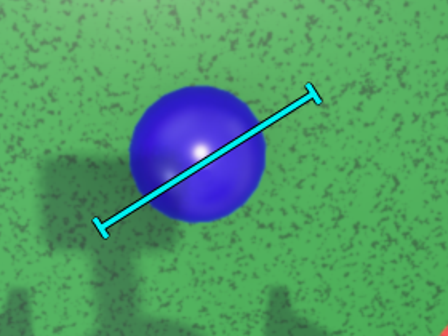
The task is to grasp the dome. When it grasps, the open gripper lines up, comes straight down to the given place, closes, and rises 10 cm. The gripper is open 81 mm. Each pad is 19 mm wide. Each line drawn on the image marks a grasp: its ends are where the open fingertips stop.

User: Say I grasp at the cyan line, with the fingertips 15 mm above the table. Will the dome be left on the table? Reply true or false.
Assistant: true
